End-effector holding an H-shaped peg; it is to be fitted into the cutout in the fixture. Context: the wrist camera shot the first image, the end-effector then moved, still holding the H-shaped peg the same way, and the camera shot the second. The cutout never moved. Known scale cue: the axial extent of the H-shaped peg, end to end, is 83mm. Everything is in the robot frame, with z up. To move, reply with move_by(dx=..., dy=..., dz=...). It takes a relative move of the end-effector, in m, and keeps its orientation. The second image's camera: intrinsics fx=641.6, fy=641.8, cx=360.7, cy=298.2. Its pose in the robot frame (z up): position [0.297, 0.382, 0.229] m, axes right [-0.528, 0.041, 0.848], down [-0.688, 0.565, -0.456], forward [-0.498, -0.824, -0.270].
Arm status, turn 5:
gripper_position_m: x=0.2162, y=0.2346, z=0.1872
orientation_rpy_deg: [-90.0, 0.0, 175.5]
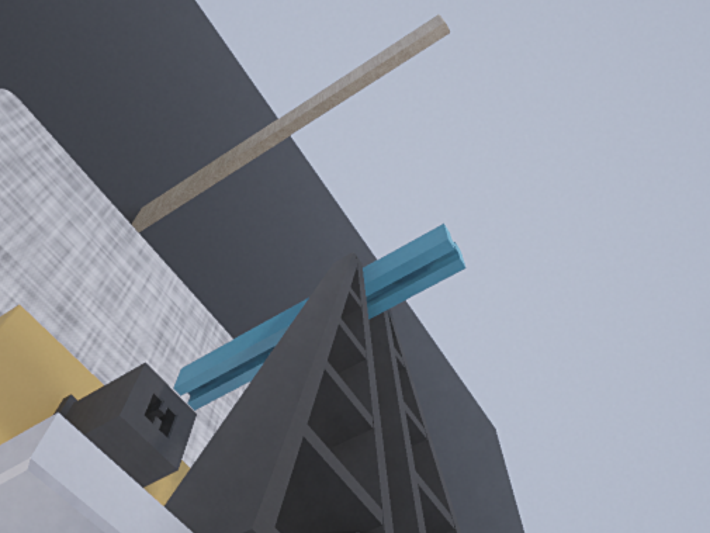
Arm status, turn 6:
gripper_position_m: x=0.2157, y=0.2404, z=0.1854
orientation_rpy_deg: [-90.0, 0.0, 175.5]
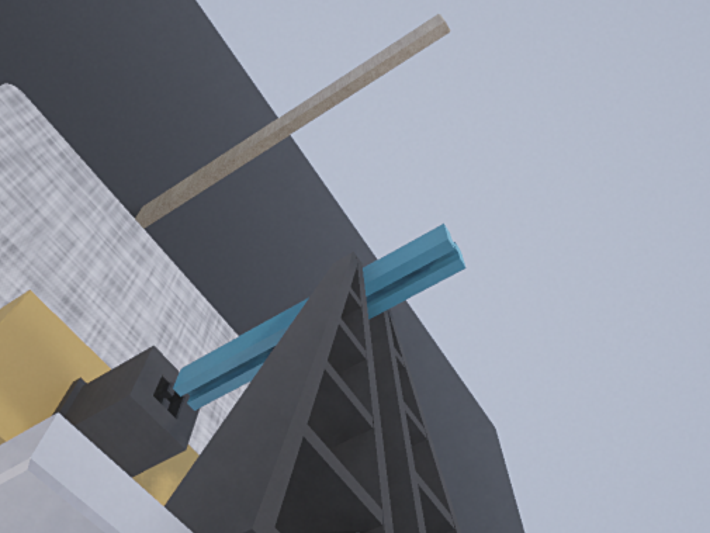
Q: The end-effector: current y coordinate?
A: 0.2404 m
